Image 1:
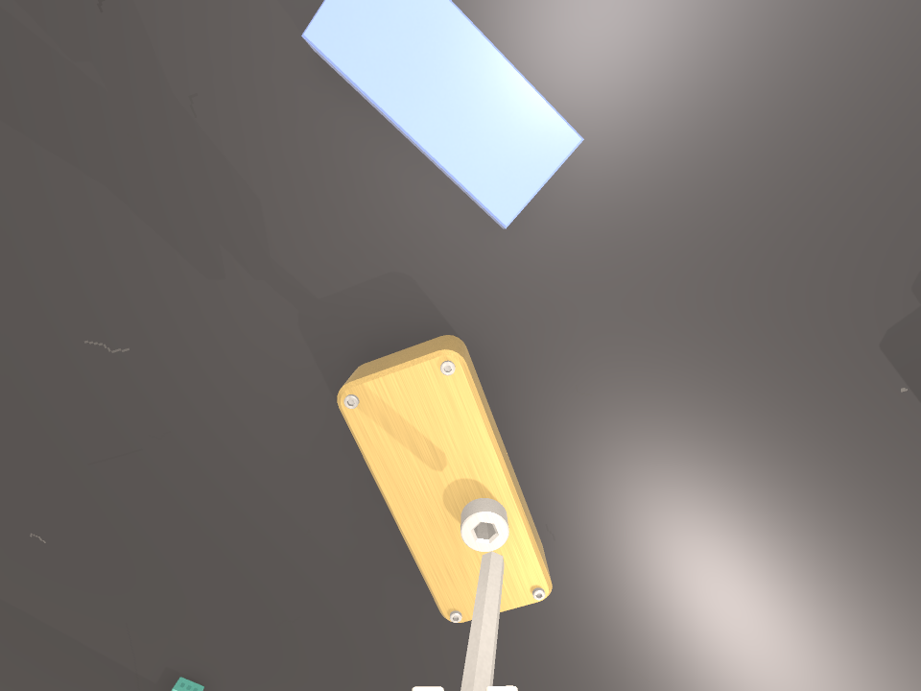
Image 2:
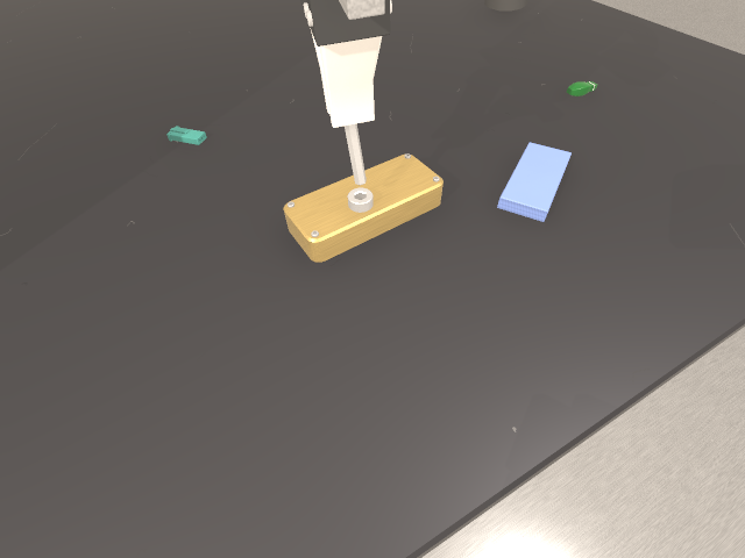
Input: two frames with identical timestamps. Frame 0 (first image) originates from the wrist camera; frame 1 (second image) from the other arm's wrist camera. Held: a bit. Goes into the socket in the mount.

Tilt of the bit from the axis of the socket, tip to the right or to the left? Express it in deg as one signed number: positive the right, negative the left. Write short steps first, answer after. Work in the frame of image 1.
Tip at (493, 559)
30 mm back along its center line: (478, 674)
If it were straight, that would be at (502, 668)
The difference has a component of 24.2 px to the left
At about 4.55 px/mm, that's 24.2 / 4.55 = 5.3 mm
Its rear end leans asin(5.3 / 30) = 10° that way, so its tip points to the right
Answer: 10

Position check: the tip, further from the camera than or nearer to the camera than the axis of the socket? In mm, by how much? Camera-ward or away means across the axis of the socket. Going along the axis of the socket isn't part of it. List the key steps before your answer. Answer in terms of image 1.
Image 1: tip at (493, 559), socket at (484, 532)
Image 2: tip at (360, 182), socket at (360, 195)
Let g be the gap along the axis, d the offset away from image 1's camera, and s the offset to the right in image 1
s ≈ 2.0 mm
In image 1 it looks 6.9 mm out along the axis: 0.66 g + 0.75 d - 0.01 s = 6.9
In image 2 it looks 7.3 mm out along the axis: 0.78 g - 0.16 d - 0.61 s = 7.3
Solving: g = 10.9 mm, d = -0.3 mm
Answer: 0.3 mm nearer

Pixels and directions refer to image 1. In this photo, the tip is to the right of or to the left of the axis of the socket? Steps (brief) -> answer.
Tip at (493, 559), socket at (484, 532)
Gap along the axis ≈ 10.8 mm
Pushed straight in, it lands at (491, 531)
Its miss has a component of 6.3 px to the right
Scale that way ≈ 3.15 px/mm
Offset = 6.3 / 3.15 = 2.0 mm
Answer: right

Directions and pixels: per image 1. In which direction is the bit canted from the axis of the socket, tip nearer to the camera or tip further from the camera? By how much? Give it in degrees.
4° nearer

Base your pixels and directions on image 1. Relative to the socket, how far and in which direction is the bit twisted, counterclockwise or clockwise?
It's twisted 13° clockwise.

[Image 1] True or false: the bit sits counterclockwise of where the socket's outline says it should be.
False.
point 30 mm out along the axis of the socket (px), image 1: (490, 622)
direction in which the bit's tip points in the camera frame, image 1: [0.18, -0.35, 0.92]
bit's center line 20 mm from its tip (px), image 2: (355, 150)
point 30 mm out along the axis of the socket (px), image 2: (357, 152)
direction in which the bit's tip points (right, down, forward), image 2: [0.14, 0.73, 0.66]
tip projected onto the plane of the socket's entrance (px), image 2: (361, 197)

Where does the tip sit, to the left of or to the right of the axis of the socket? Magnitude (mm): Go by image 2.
0.8 mm right

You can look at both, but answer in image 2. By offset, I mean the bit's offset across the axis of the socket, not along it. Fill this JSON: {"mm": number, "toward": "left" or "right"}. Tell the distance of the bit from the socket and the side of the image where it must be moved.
{"mm": 0.8, "toward": "left"}
